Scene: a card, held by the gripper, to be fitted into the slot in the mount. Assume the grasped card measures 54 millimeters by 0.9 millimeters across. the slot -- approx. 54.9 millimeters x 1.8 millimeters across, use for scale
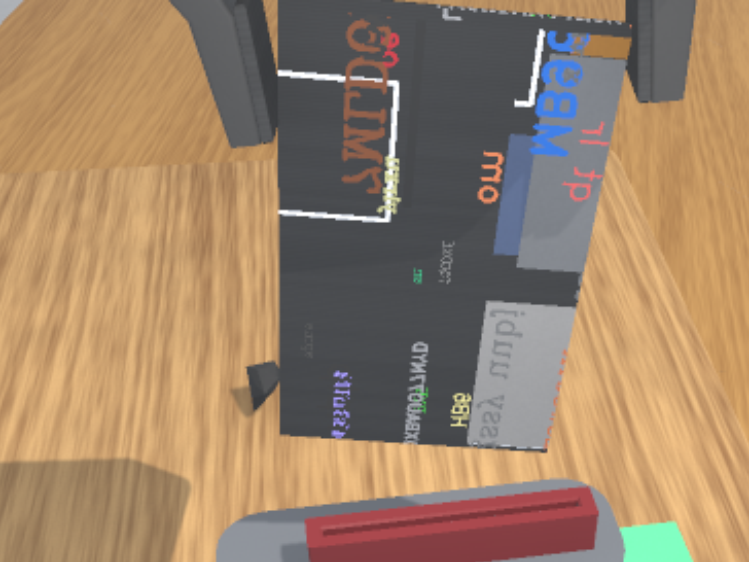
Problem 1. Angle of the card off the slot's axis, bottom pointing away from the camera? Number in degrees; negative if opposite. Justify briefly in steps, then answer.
Bottom at (414, 443)
50 mm back along its center line: (436, 221)
If it were straight, that would be at (408, 222)
The difference has a component of 2.2 px farther from the camera
At about 3.0 px/mm, that's 2.2 / 3.0 = 0.7 mm
Its back end leans asin(0.7 / 50) = 1° that way, so its bottom points closer to the camera
Final answer: -1
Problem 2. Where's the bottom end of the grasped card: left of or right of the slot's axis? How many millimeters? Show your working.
Bottom at (414, 443), slot at (452, 516)
Gap along the axis ≈ 18.6 mm
Pushed straight in, it lands at (415, 509)
Its miss has a component of 36.2 px left
Scale that way ≈ 4.7 px/mm
Offset = 36.2 / 4.7 = 7.7 mm
Final answer: 7.7 mm left
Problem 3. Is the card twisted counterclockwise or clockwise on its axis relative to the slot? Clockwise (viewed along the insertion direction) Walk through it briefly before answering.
Across its bottom, its midline runs from (286, 434) to (539, 451)
Matched to the slot, that would run from (286, 447) to (537, 439)
So it's rolled about 9° clockwise
Final answer: Clockwise
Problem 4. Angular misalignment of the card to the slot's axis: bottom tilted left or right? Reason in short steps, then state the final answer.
Bottom at (414, 443)
50 mm back along its center line: (436, 221)
If it were straight, that would be at (408, 222)
The difference has a component of 27.6 px right
At about 5.82 px/mm, that's 27.6 / 5.82 = 4.7 mm
Its back end leans asin(4.7 / 50) = 5° that way, so its bottom points left
Final answer: Left
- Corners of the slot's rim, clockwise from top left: (324, 527), (574, 499), (577, 504), (325, 534)
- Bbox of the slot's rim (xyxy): [324, 499, 577, 534]
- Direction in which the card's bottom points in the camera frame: [-0.09, 0.73, 0.68]
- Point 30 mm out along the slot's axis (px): (452, 405)
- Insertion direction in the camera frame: [0.00, 0.72, 0.69]
